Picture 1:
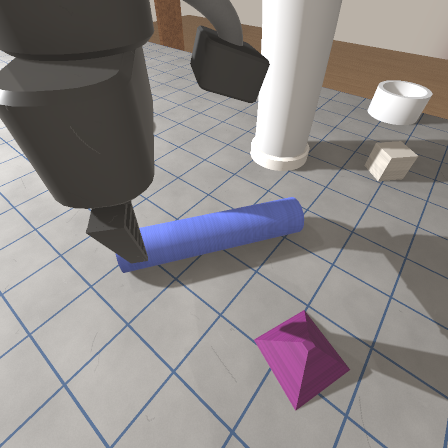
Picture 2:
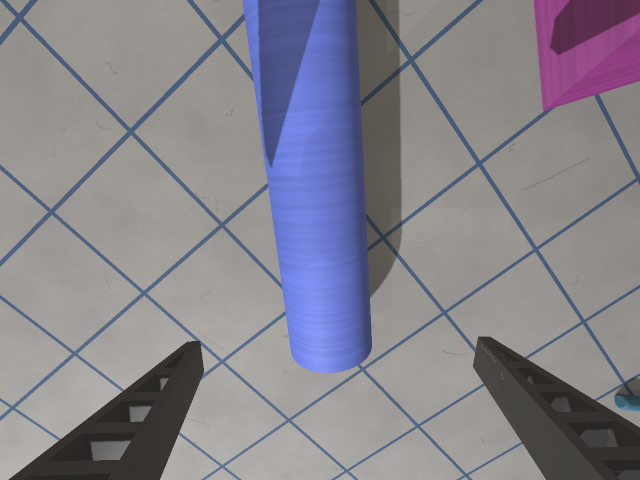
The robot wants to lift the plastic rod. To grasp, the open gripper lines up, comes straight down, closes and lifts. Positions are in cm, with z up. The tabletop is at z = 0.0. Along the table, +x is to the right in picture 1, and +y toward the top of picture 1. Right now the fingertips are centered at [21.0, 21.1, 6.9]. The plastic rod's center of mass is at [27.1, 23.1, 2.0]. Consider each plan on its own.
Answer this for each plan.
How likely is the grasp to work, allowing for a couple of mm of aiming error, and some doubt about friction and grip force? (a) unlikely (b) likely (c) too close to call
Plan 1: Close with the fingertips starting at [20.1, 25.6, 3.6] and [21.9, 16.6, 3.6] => a
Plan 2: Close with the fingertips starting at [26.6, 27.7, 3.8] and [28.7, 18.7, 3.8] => a
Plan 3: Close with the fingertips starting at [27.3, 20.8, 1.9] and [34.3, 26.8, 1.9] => a
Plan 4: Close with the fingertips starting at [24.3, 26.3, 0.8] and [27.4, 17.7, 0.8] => b
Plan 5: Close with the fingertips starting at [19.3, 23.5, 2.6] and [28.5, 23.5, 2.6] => a
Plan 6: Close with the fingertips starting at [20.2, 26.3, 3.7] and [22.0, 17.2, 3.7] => a
